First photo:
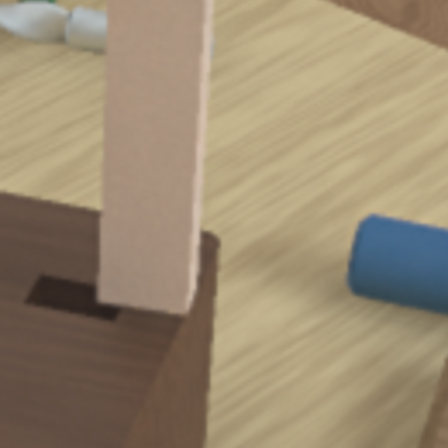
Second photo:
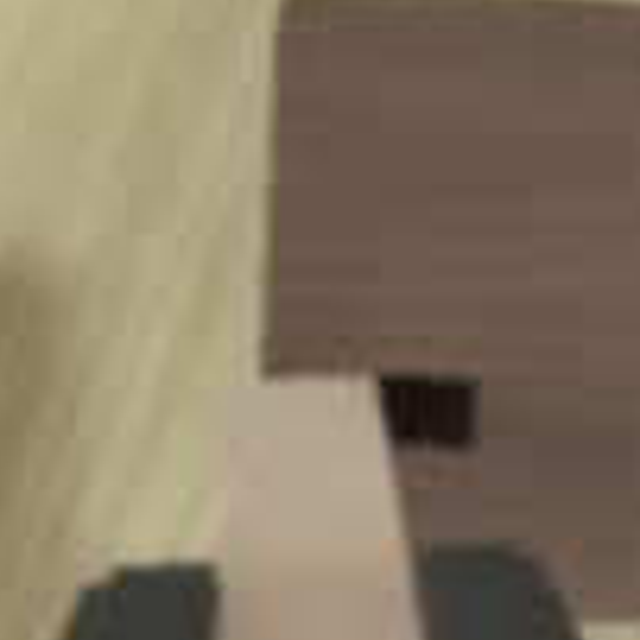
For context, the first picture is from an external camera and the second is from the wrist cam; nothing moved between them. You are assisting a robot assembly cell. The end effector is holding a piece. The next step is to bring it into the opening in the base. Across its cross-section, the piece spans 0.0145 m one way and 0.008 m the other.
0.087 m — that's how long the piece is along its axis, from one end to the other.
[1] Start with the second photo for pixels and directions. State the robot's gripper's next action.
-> Turn the piece 4.6 deg clockwise, as seen from its tail end. Move the piece 12 mm right and 3 mm away from the camera. Then push it straight in.
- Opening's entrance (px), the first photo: (76, 297)
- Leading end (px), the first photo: (147, 297)
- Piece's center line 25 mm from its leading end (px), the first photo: (153, 167)
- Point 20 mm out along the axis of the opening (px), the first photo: (80, 194)
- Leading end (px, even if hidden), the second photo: (310, 409)
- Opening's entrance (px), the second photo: (411, 411)
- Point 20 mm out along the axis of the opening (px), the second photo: (423, 461)
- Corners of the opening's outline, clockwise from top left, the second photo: (348, 372), (479, 377), (474, 449), (344, 445)
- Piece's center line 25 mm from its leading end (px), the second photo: (312, 470)
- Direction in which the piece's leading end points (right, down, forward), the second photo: [-0.16, -0.18, 0.97]
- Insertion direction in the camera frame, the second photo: [-0.16, -0.20, 0.97]
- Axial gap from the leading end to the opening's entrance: 3 mm
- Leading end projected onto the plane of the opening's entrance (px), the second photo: (310, 402)
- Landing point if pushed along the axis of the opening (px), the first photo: (146, 314)
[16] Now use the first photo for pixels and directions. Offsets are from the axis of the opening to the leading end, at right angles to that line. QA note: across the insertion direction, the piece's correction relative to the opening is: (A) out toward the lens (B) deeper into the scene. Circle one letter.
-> B
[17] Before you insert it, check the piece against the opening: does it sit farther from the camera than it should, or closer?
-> Closer
